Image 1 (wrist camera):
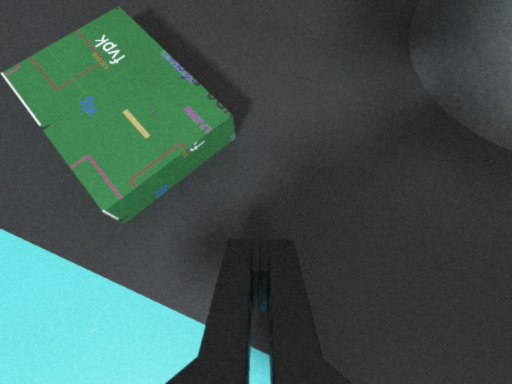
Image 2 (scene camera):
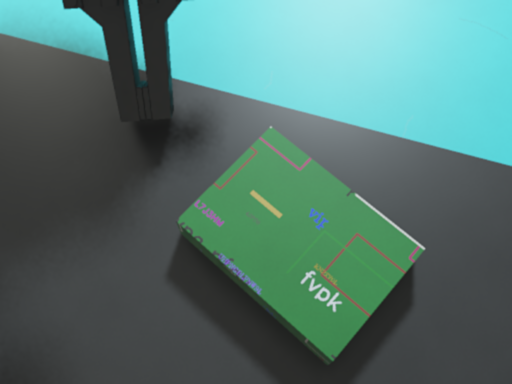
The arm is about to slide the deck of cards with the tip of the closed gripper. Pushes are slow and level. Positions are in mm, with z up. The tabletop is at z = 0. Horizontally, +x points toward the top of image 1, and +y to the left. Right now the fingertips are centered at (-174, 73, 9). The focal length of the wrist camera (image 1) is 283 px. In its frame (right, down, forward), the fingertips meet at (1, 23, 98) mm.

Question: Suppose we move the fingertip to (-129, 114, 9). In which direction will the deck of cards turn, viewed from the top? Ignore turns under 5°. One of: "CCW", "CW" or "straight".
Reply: straight

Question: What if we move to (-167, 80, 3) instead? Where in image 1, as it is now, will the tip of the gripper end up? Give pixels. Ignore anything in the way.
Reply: (241, 241)

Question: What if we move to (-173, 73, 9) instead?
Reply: (260, 257)
